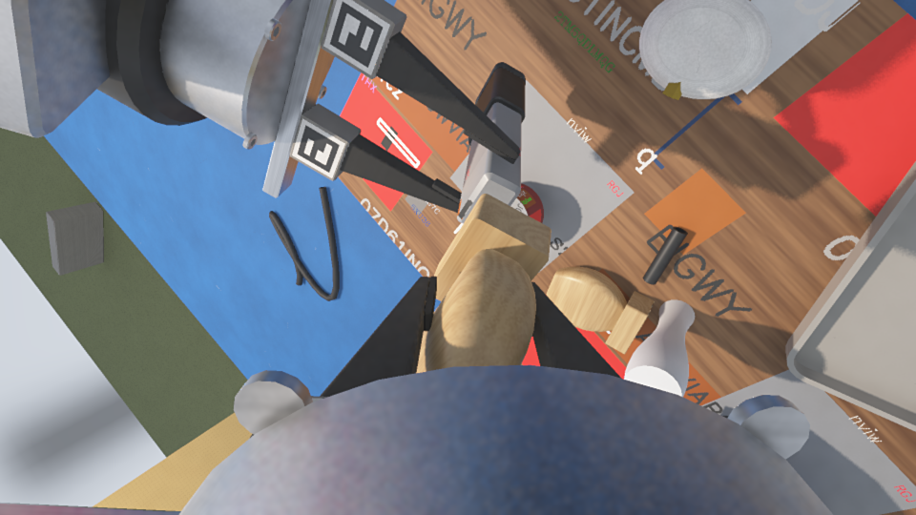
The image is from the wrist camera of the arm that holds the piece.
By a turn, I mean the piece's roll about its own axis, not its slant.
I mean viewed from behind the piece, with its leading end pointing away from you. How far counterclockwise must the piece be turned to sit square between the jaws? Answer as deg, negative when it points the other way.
23
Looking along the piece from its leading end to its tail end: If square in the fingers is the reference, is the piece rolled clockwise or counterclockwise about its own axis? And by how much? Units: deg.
counterclockwise, 23°
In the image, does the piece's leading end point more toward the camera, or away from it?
away
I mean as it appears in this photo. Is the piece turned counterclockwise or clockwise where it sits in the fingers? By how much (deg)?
clockwise, 23°
